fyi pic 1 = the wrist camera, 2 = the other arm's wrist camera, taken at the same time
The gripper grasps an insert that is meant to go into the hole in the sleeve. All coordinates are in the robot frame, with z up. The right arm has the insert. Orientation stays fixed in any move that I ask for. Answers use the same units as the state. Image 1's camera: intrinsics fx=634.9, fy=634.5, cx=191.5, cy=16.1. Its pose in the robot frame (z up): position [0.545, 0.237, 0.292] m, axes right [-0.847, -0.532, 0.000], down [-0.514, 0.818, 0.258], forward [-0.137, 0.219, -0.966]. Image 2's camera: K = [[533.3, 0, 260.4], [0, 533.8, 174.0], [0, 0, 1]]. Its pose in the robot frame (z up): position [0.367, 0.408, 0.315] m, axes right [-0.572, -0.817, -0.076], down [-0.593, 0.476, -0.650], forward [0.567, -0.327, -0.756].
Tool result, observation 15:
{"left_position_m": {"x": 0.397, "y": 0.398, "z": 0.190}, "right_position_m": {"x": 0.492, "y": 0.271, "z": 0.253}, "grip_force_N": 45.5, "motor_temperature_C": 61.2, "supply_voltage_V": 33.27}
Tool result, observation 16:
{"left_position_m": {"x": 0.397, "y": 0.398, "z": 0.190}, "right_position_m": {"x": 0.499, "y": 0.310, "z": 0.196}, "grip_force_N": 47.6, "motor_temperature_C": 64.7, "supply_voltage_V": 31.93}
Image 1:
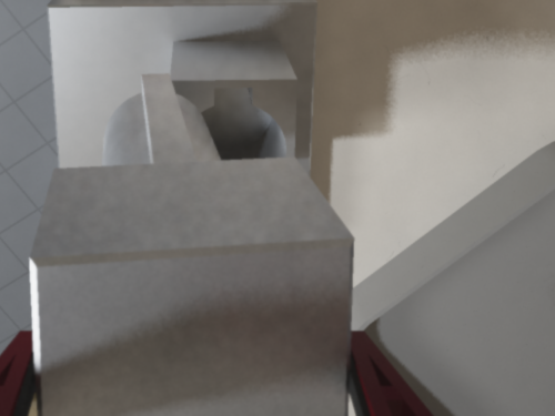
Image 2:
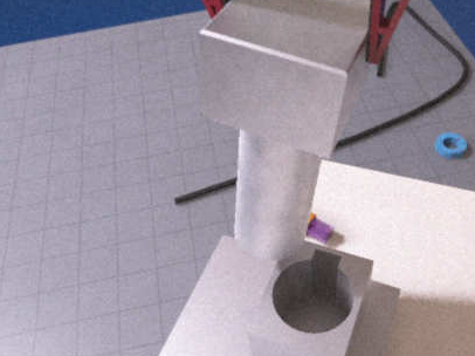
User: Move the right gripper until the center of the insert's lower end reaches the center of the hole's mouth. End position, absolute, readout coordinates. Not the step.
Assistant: {"x": 0.467, "y": 0.308, "z": 0.175}
